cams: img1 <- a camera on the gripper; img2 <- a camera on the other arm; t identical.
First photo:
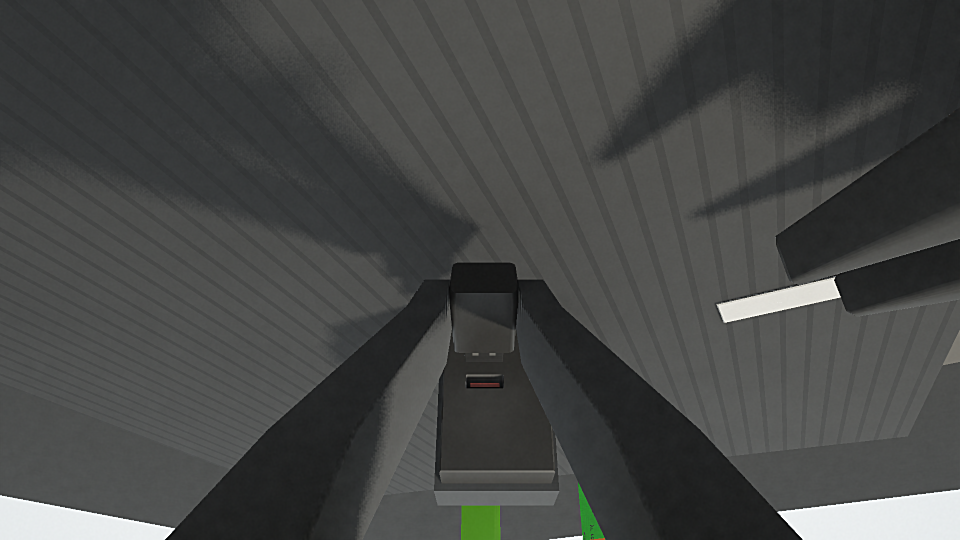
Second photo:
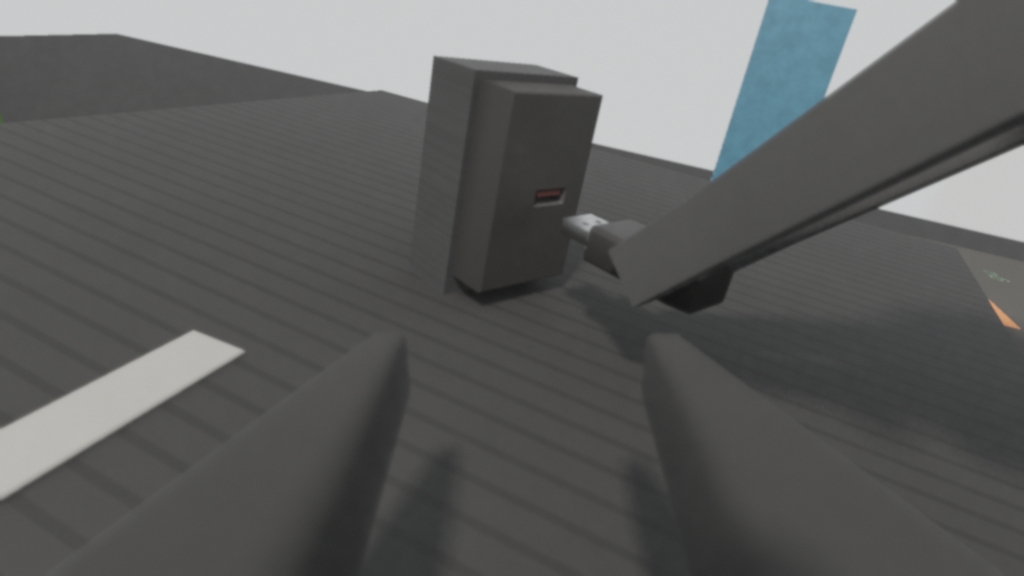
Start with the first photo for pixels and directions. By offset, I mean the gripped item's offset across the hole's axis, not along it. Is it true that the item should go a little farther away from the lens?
No

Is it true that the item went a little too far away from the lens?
Yes
